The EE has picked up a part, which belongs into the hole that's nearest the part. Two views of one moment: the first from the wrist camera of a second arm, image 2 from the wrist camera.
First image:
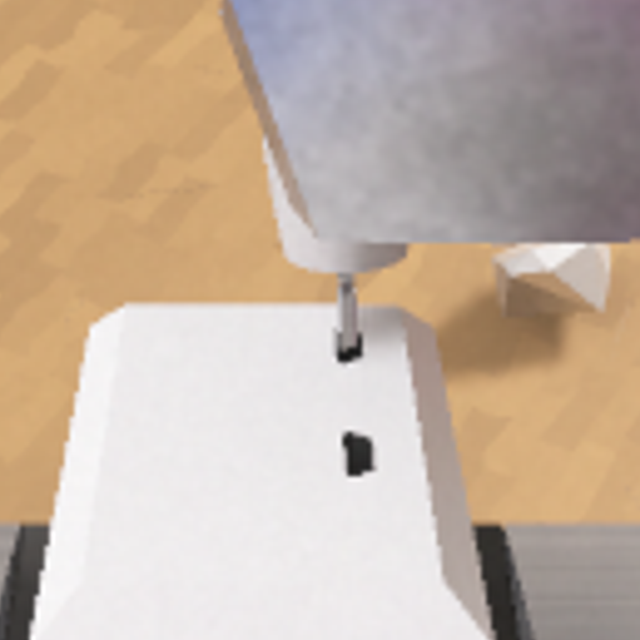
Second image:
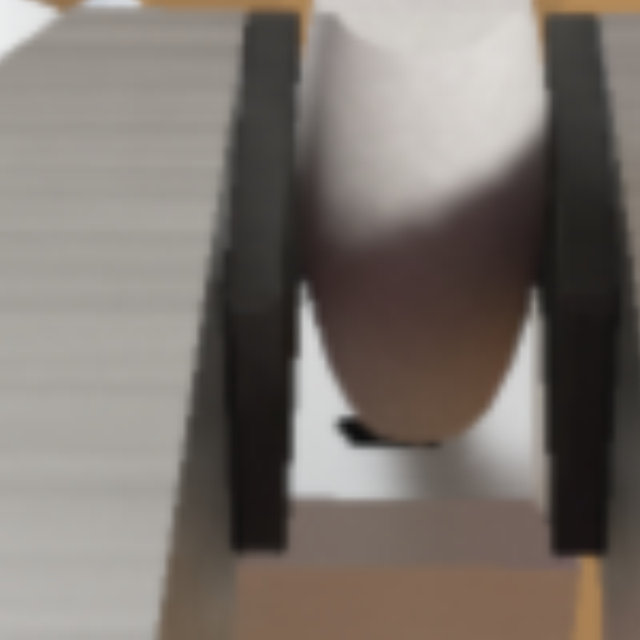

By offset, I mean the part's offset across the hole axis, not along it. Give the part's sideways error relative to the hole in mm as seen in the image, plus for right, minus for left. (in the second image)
+1.2 mm
